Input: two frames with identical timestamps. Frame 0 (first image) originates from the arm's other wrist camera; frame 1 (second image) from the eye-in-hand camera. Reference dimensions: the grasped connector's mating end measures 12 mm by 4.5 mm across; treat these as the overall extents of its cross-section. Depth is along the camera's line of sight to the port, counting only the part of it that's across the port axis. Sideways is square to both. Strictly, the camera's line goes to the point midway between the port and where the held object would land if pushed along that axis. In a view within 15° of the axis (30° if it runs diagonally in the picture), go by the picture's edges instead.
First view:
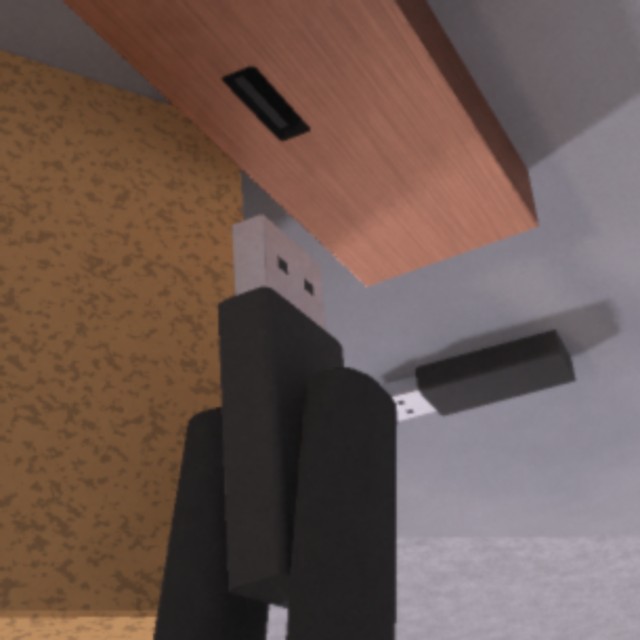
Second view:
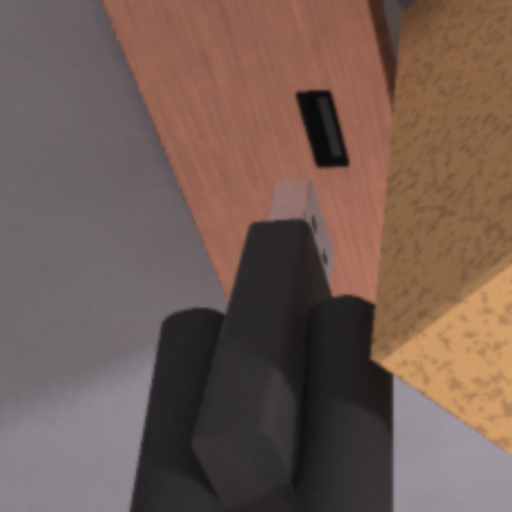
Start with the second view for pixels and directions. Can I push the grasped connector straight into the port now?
Yes. It's lined up and straight, so slide it straight in.

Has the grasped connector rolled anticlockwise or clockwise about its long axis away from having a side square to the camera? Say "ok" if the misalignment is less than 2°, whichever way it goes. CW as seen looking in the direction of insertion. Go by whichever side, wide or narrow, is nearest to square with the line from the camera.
Anticlockwise
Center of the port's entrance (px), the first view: [268, 105]
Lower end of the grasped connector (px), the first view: [277, 245]
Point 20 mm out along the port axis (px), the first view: [276, 221]
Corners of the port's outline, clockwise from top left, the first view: [219, 78], [253, 64], [312, 130], [281, 142]
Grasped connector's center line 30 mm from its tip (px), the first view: [292, 452]
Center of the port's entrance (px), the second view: [323, 130]
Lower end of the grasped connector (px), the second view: [306, 218]
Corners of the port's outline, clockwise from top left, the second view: [293, 91], [330, 89], [351, 166], [316, 168]
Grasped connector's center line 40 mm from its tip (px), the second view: [265, 432]
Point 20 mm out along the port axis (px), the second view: [309, 202]
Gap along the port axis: 23.9 mm
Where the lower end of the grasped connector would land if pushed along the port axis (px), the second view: [323, 130]
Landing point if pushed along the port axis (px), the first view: [268, 105]
